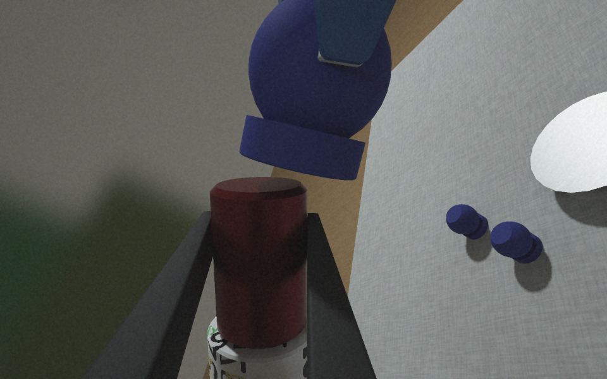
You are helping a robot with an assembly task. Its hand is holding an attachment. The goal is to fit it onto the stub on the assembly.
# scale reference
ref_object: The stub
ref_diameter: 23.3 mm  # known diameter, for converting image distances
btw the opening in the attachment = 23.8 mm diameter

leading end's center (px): (298, 165)
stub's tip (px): (259, 183)
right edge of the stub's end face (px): (301, 183)
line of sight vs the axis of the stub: 80°
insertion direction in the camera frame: [0.00, 0.98, 0.20]
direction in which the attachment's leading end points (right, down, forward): [-0.22, 0.96, 0.16]
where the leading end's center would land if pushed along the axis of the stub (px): (298, 182)
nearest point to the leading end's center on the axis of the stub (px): (258, 165)

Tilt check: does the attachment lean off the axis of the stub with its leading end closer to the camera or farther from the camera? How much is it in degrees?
closer, 1°

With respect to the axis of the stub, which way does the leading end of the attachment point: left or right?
left

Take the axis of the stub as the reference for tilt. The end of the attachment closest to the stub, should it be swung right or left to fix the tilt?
It should be swung right.

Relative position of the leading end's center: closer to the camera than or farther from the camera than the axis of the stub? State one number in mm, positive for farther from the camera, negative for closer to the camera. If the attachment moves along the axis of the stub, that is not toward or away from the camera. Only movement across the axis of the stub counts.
0.2

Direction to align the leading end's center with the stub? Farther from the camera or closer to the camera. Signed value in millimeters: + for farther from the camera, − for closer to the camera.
-0.2

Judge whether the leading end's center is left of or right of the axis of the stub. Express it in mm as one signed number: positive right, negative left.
9.4

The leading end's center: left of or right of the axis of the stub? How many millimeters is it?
right, 9.4 mm
